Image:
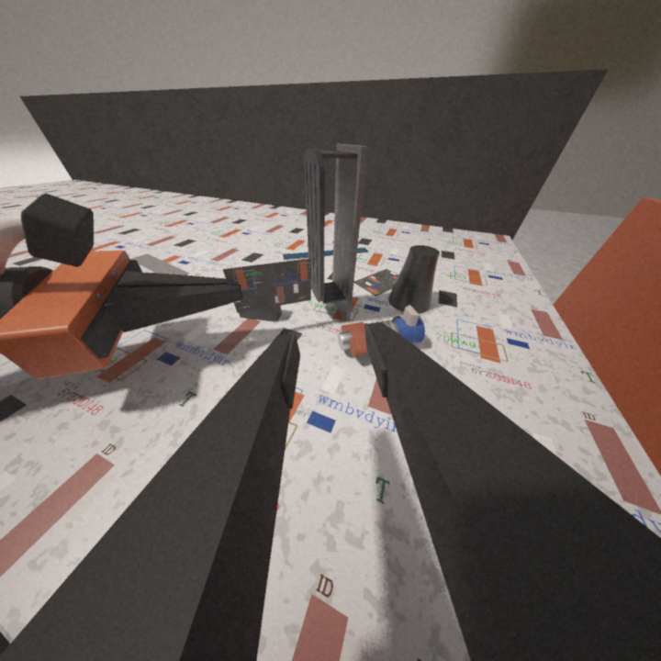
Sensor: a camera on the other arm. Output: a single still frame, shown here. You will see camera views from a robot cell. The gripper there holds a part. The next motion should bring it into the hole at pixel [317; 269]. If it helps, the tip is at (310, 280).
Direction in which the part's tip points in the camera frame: [0.94, -0.20, 0.26]
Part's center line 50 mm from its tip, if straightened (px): (265, 287)
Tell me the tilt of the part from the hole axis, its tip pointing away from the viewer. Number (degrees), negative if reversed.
0
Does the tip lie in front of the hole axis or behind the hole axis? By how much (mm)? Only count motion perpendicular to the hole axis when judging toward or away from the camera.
Can't tell exactly from this view: somewhere between 6.0 mm in front and 13.0 mm behind. I'd look again from closer, or from another side.
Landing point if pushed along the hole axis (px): (318, 279)
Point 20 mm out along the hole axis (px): (299, 272)
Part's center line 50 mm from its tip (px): (265, 287)
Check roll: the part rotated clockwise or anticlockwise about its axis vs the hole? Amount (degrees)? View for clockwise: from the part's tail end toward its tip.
Clockwise, 3°
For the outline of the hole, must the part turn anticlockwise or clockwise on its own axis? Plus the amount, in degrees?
Anticlockwise, 3°
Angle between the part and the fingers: 4°
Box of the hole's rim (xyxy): [316, 245, 317, 290]
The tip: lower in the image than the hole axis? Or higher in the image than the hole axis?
Lower
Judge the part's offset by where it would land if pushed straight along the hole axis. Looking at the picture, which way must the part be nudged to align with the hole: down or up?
Up
